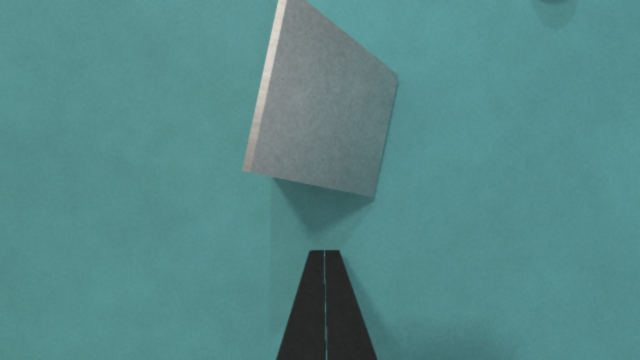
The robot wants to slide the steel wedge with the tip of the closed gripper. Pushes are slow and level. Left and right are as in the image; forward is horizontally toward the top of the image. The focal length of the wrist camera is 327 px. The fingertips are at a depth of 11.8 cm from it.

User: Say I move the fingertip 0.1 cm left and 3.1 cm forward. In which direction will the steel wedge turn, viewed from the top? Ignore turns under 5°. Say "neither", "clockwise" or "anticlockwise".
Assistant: neither
